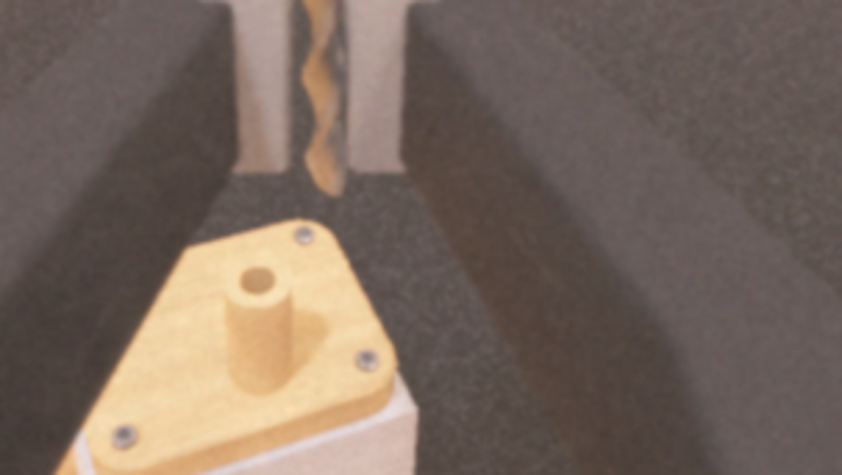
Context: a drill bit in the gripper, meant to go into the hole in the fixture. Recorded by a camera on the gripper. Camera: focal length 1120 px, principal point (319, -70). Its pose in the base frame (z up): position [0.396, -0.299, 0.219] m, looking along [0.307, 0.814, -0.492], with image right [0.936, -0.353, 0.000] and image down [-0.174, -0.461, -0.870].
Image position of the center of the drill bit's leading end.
(327, 182)
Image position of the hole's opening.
(257, 280)
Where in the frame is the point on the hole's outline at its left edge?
(238, 281)
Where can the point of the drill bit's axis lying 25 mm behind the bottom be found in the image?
(323, 37)
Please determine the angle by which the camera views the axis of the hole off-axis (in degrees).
43 degrees
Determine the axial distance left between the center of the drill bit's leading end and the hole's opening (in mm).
32.2 mm
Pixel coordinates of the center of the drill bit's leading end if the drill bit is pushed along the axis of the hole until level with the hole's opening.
(326, 344)
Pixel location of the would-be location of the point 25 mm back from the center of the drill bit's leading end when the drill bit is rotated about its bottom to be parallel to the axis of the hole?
(328, 32)
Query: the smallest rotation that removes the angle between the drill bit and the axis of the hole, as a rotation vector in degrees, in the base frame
[-2, 2, 0]
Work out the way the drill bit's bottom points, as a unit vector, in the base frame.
[0.04, 0.03, -1.00]
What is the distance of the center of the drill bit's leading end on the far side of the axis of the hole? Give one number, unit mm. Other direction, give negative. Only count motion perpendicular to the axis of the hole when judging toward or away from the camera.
-13.1
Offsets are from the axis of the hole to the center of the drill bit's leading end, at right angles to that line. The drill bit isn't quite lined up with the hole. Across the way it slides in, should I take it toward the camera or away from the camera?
away
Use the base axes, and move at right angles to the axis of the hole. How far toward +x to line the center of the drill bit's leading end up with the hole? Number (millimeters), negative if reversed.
-5.9
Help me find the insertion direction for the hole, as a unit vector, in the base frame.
[0.00, 0.00, -1.00]
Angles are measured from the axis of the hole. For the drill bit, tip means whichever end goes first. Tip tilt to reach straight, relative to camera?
2° toward the camera.
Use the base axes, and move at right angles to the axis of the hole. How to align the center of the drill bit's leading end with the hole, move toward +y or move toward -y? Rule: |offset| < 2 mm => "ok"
+y
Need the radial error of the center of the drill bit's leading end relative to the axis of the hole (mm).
16.9 mm
